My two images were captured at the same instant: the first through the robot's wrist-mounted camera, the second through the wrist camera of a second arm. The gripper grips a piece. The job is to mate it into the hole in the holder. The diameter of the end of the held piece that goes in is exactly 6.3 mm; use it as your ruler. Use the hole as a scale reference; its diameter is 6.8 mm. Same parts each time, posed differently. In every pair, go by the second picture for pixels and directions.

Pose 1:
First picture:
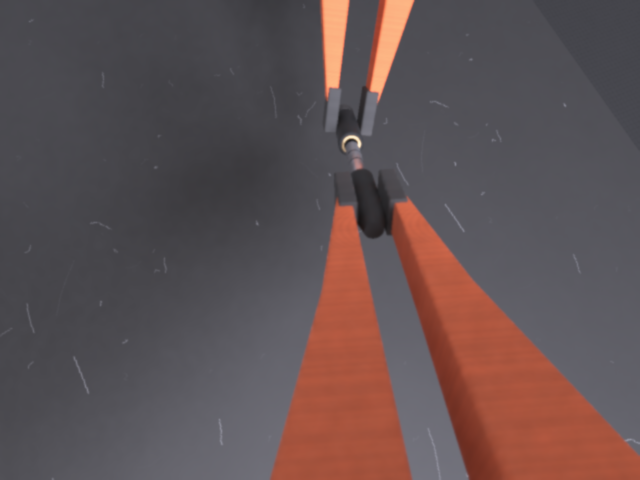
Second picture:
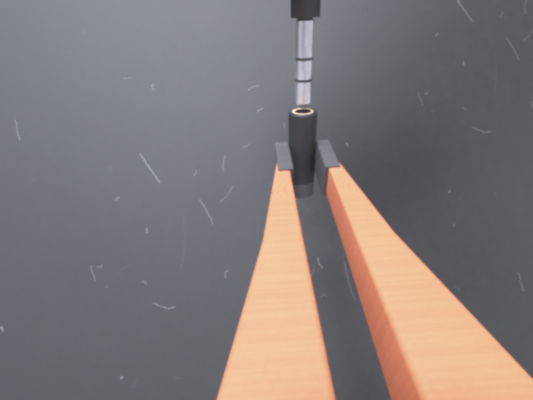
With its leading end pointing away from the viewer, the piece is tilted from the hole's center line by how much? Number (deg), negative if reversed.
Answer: 0
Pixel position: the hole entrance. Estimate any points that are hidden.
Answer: (302, 111)
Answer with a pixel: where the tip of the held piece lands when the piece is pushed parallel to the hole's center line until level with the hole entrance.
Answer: (302, 111)
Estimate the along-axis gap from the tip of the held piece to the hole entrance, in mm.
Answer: 2.7 mm

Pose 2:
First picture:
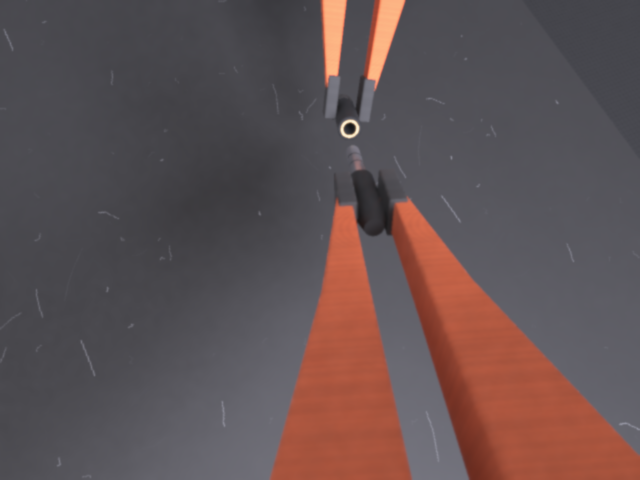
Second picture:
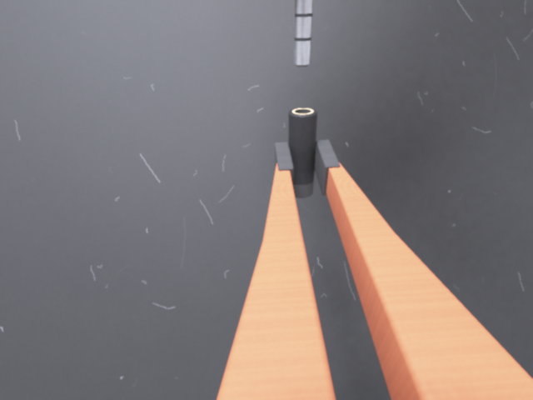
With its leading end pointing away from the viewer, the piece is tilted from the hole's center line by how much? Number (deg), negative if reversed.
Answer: 1
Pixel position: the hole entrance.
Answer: (302, 111)
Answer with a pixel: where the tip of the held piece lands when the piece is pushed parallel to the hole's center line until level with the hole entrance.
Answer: (301, 108)
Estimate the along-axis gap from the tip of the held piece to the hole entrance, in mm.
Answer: 16.3 mm

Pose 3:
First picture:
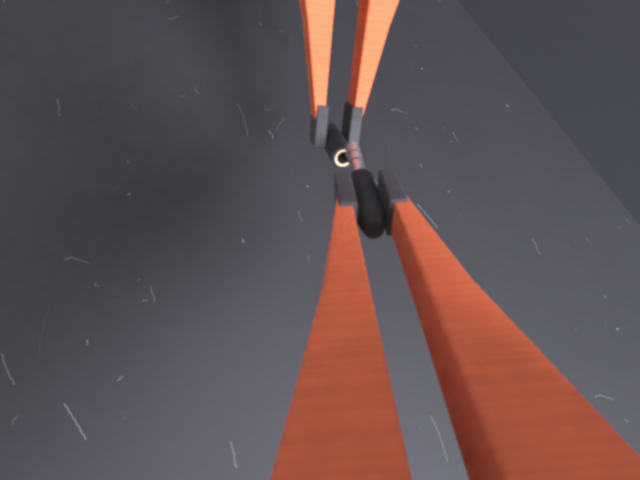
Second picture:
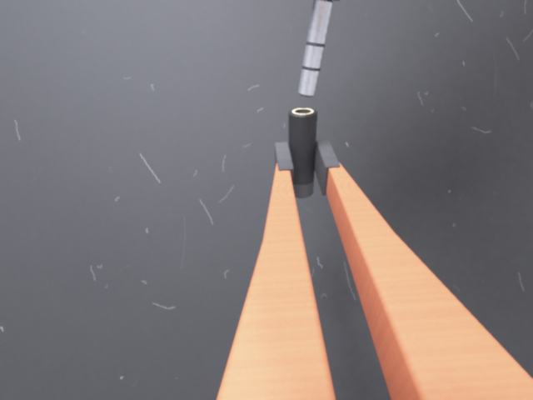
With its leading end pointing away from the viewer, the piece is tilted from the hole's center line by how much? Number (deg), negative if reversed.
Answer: -4
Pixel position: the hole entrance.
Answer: (302, 111)
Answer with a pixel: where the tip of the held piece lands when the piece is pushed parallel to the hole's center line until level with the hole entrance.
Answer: (305, 118)
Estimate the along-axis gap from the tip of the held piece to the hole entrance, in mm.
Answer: 8.3 mm

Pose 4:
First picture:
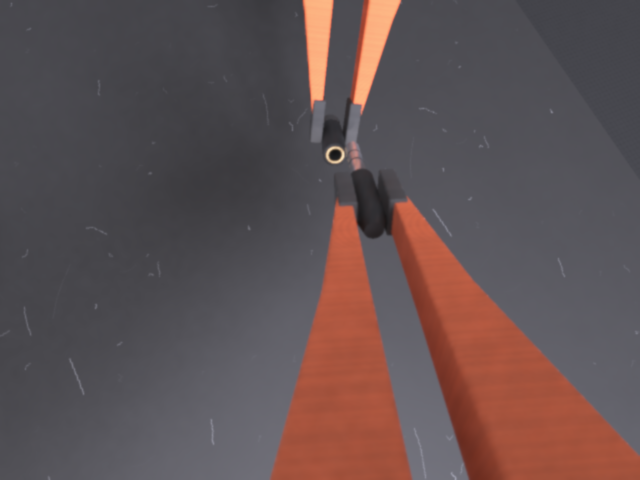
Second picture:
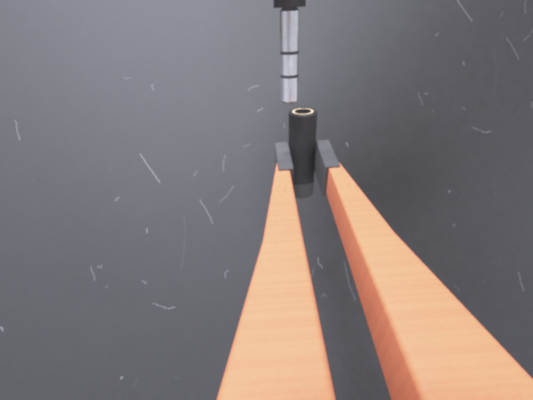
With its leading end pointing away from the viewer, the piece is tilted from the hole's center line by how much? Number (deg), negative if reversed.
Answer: 0
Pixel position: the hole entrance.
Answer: (302, 111)
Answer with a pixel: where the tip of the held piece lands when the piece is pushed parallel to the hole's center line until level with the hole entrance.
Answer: (289, 117)
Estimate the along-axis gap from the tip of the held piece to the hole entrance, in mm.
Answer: 5.9 mm

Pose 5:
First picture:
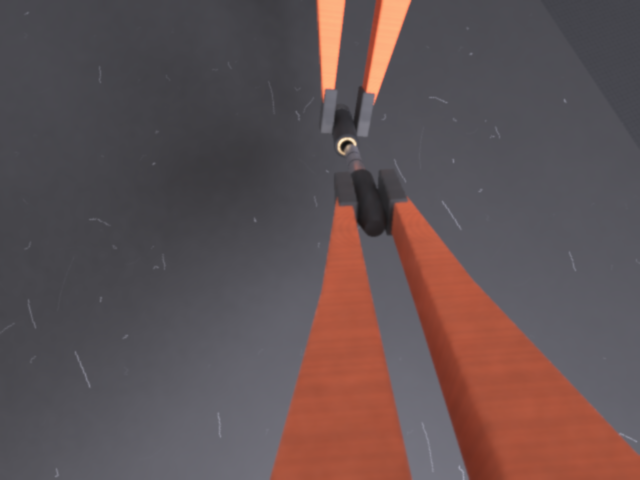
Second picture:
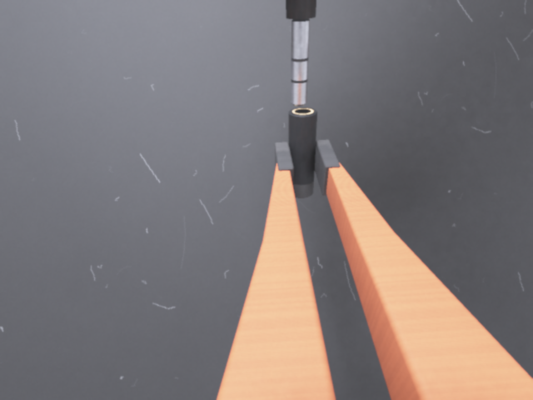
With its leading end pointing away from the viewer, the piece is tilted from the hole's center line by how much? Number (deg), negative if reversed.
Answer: 4
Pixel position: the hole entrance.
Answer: (302, 111)
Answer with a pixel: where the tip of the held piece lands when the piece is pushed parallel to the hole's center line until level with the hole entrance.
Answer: (298, 111)
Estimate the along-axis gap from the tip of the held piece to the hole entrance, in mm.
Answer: 2.9 mm

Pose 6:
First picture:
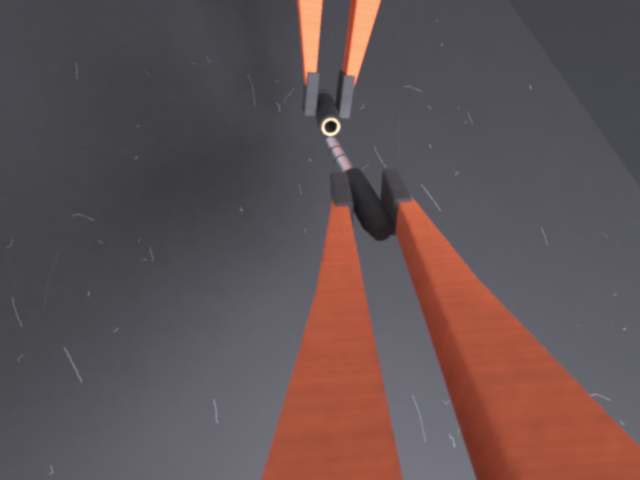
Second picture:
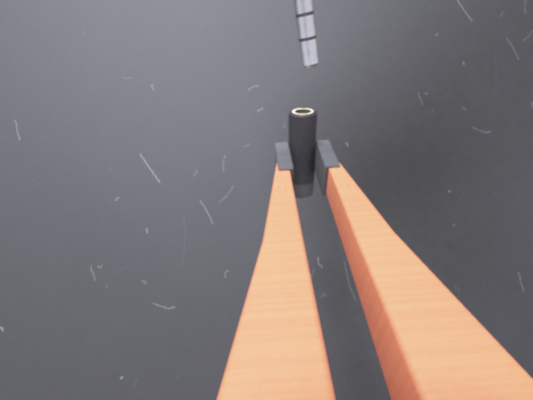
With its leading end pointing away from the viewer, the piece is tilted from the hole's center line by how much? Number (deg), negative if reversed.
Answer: -1
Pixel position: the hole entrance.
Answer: (302, 111)
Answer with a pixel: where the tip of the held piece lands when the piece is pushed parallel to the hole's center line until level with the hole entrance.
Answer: (309, 110)
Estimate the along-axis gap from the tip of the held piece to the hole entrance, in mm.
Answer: 16.7 mm
